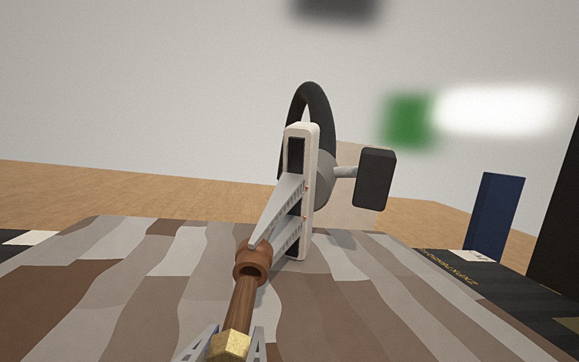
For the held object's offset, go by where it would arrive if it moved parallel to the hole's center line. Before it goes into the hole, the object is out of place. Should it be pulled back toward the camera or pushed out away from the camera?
Pushed out

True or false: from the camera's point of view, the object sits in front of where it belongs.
True

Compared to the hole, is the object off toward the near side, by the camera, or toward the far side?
Toward the near side, 2.7 mm.
